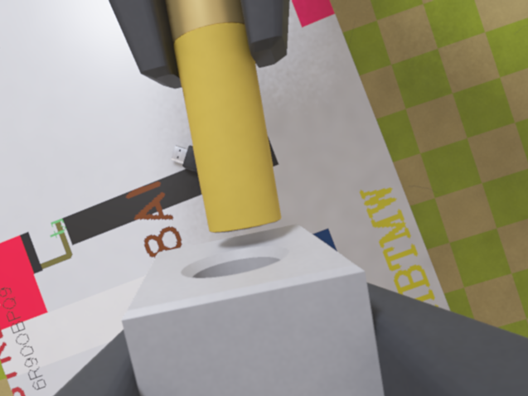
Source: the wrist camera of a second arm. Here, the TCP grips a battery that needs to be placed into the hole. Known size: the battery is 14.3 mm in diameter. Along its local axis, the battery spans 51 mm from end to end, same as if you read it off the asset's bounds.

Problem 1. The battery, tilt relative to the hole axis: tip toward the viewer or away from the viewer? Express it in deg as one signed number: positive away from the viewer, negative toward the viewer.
-3
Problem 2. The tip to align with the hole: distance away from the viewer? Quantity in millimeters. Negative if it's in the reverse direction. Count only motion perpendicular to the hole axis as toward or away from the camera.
-15
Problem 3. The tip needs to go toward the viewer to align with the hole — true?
yes
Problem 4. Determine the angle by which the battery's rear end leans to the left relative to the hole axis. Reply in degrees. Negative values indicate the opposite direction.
-1
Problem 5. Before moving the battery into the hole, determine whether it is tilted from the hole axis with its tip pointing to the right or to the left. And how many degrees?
1 degree left
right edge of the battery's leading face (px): (281, 219)
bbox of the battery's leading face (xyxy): [209, 218, 281, 233]
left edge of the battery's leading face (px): (209, 232)
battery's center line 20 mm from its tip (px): (226, 122)
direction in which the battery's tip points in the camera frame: [0.19, 0.97, 0.13]
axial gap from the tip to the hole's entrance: 3 mm
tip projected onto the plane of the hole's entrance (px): (248, 241)
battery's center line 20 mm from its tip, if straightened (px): (224, 122)
